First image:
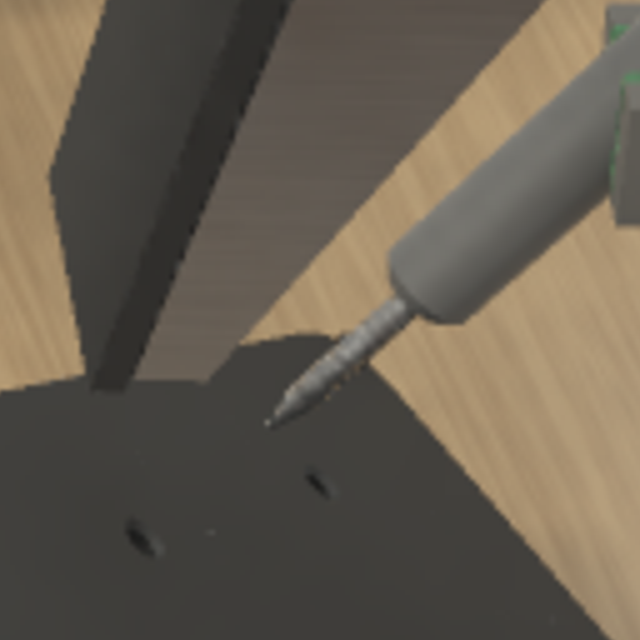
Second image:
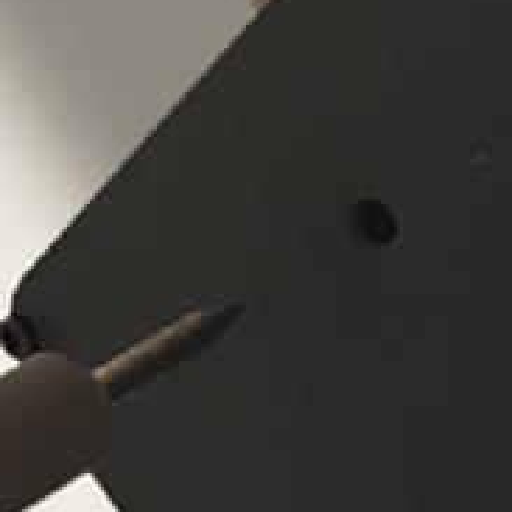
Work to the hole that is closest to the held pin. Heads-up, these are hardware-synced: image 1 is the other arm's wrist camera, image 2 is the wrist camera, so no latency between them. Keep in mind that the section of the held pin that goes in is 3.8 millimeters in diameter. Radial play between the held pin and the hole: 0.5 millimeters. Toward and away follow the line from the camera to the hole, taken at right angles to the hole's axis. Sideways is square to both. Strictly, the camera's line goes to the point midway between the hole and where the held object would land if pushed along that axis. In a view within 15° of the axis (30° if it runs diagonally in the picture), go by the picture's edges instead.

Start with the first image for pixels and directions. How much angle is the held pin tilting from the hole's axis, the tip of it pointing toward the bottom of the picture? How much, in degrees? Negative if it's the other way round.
0
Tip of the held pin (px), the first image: (267, 429)
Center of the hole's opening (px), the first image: (144, 539)
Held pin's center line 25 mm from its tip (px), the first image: (423, 288)
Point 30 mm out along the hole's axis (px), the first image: (318, 383)
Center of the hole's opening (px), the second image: (373, 227)
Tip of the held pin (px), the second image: (242, 305)
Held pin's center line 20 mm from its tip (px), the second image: (106, 386)
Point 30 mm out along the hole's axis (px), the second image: (186, 339)
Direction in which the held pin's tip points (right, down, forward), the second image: [0.73, -0.44, 0.52]
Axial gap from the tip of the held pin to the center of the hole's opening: 21.5 mm
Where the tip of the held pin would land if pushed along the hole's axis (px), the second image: (373, 226)
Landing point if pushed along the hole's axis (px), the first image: (145, 539)
